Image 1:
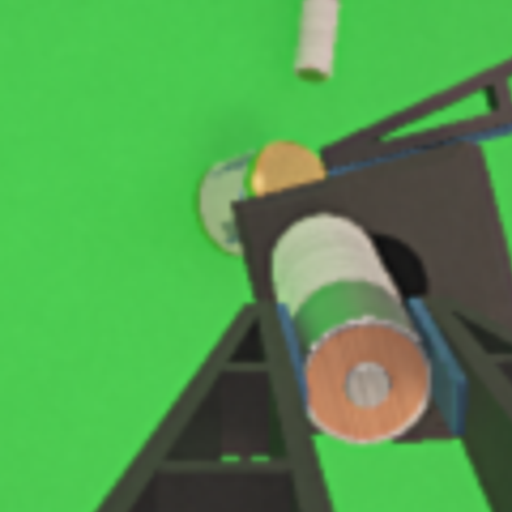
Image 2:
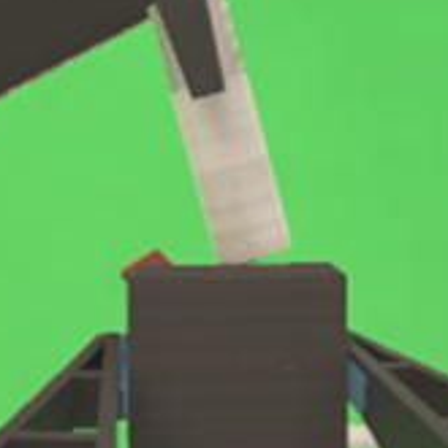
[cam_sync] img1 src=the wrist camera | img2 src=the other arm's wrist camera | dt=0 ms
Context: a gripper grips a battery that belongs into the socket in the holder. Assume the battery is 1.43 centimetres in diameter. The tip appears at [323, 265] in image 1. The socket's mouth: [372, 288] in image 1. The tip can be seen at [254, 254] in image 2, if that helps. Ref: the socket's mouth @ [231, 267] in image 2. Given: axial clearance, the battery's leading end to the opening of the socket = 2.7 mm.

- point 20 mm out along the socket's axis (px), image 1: [348, 299]
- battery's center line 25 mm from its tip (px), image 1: [342, 316]
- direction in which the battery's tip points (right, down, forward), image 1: [-0.03, -0.01, 1.00]
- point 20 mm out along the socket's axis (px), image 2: [229, 159]
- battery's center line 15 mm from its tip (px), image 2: [234, 178]
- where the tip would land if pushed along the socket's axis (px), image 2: [254, 268]
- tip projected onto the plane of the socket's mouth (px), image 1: [326, 264]
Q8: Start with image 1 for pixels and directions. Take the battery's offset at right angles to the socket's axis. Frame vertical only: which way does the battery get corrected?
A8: Toward the bottom
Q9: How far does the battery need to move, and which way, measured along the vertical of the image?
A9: 3.5 mm toward the bottom
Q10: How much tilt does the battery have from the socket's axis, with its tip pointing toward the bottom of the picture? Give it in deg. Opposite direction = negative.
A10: -12
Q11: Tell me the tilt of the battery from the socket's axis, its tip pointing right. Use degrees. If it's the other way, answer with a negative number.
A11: -16
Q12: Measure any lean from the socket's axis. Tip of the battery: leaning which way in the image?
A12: Left
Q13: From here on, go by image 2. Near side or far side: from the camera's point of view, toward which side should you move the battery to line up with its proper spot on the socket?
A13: Near side
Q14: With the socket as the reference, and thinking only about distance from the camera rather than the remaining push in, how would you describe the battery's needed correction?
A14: Closer to the camera
